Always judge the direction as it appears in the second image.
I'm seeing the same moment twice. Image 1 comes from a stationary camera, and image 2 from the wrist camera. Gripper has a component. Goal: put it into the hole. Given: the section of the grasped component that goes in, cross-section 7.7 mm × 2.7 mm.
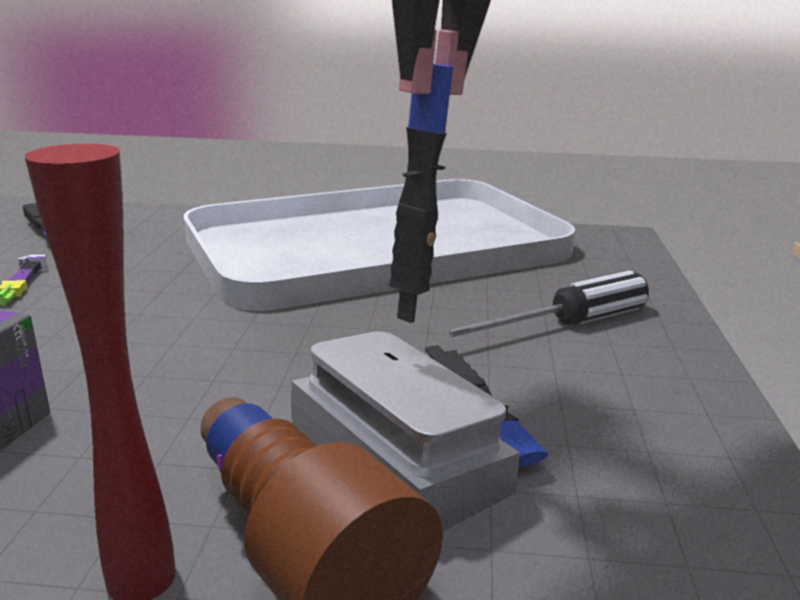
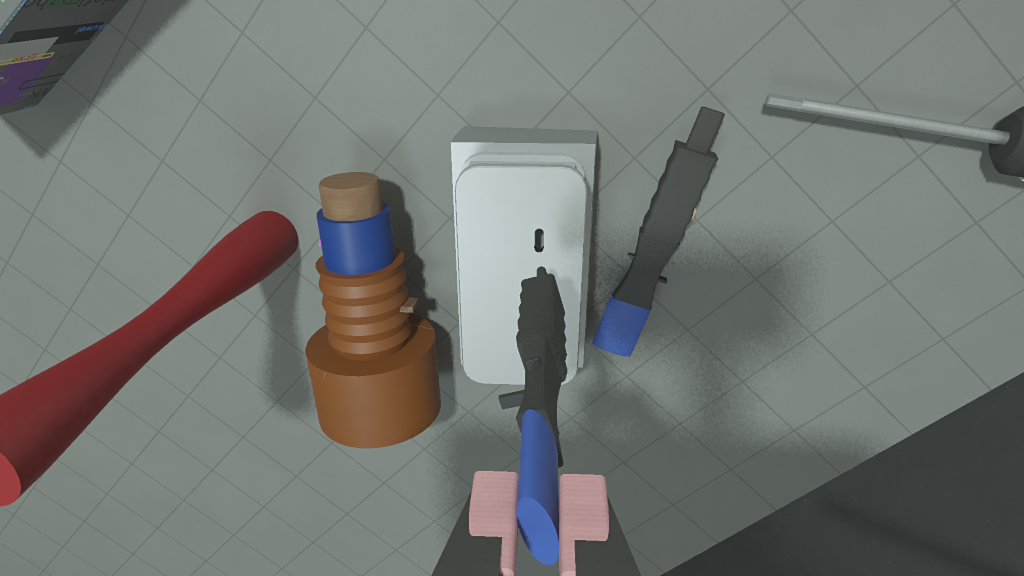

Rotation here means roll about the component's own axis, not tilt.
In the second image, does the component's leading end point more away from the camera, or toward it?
Away

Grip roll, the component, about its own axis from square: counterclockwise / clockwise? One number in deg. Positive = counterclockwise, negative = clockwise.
16

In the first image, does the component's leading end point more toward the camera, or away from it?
Away
